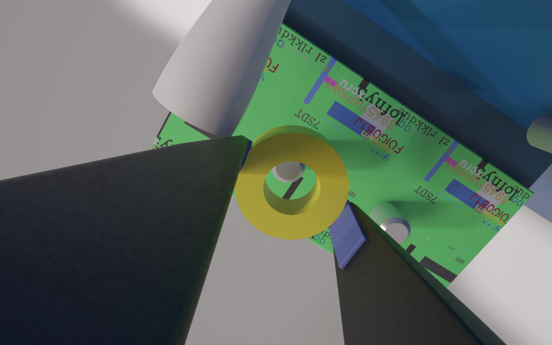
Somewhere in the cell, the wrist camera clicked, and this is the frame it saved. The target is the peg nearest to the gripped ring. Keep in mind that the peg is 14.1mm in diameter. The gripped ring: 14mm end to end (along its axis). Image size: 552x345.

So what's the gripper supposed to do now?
It's lined up and straight, so push it straight on.
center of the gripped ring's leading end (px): (290, 175)
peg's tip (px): (288, 168)
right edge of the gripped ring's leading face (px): (342, 172)
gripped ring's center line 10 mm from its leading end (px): (291, 184)
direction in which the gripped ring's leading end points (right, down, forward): [0.03, -0.31, 0.95]
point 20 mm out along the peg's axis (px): (288, 184)
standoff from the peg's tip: 14.1 mm
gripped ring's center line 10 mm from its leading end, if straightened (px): (291, 184)
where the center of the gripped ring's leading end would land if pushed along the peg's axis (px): (290, 165)
